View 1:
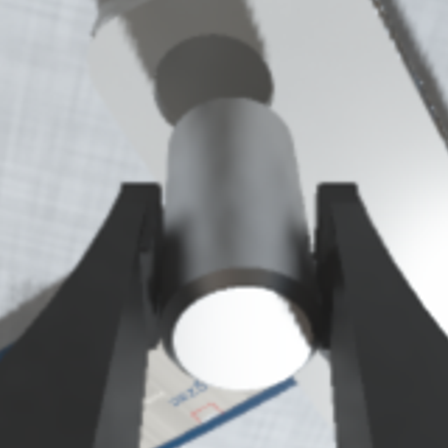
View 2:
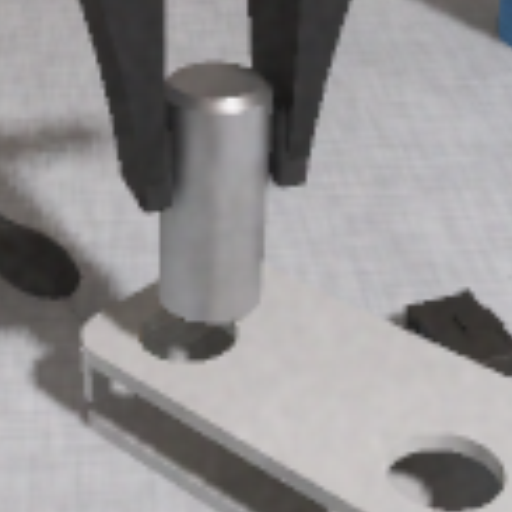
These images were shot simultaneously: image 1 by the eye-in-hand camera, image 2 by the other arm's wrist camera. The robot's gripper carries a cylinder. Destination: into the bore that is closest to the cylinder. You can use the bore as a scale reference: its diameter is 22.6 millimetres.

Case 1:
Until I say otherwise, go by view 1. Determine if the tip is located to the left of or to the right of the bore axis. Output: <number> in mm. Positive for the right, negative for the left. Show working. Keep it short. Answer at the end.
Tip at (230, 147), bore at (213, 89)
Gap along the axis ≈ 11.2 mm
Pushed straight in, it lands at (231, 117)
Its miss has a component of 19.9 px to the right
Scale that way ≈ 5.35 px/mm
Offset = 19.9 / 5.35 = 3.7 mm
Answer: +3.7
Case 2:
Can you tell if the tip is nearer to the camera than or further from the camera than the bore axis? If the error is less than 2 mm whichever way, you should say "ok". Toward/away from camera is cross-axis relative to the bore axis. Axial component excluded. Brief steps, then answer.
View 1: tip at (230, 147), bore at (213, 89)
View 2: tip at (209, 301), bore at (187, 333)
Let g be the gap along the axis, d the offset away from view 1's camera, and s the offset to the right in view 1
s ≈ 3.7 mm
In view 1 it looks 10.1 mm out along the axis: 0.45 g + 0.89 d - 0.02 s = 10.1
In view 2 it looks 6.6 mm out along the axis: 0.82 g - 0.55 d + 0.13 s = 6.6
Solving: g = 11.3 mm, d = 5.7 mm
Answer: Further
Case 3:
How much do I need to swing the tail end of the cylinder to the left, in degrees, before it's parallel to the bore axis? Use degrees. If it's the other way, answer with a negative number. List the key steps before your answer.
Tip at (230, 147)
50 mm back along its center line: (242, 333)
If it were straight, that would be at (224, 332)
The difference has a component of 18.0 px to the right
At about 7.46 px/mm, that's 18.0 / 7.46 = 2.4 mm
Its tail end leans asin(2.4 / 50) = 3° that way, so its tip points to the left
Answer: +3
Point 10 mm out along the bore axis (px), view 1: (211, 115)
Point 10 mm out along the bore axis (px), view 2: (186, 295)
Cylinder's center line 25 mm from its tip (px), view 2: (212, 200)
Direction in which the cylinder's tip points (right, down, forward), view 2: [0.00, 0.85, 0.52]
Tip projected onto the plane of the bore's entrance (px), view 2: (210, 344)
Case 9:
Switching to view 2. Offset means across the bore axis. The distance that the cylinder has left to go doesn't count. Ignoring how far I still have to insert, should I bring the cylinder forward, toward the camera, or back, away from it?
I should bring it back.
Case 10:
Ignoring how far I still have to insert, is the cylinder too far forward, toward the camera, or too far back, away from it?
It's too far forward.
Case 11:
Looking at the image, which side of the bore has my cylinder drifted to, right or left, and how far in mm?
Right, 5.0 mm
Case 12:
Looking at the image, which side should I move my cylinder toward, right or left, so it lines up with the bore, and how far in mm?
Left, 5.0 mm
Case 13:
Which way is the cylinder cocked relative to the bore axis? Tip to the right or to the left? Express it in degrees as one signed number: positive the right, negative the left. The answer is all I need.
-3
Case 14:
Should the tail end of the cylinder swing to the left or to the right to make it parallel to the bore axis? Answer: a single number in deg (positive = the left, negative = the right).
+3
